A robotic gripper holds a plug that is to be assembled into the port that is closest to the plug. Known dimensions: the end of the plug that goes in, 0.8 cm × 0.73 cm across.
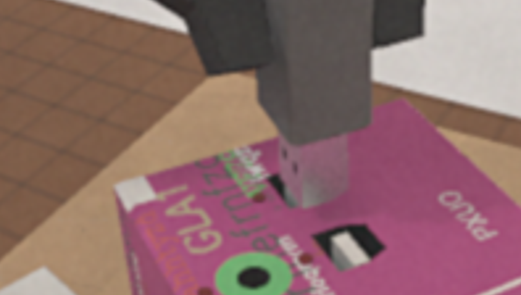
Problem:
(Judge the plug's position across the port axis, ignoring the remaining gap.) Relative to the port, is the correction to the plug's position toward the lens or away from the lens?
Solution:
Away from the lens
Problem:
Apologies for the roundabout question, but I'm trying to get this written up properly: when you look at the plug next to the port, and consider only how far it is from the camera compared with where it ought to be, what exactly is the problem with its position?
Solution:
It's too close to the camera
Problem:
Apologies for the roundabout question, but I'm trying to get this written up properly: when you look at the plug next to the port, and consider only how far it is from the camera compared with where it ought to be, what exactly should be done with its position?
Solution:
Move it farther from the camera
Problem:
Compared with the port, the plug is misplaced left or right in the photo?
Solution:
Right
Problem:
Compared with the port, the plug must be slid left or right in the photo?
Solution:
Left
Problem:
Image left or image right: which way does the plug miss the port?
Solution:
Image right
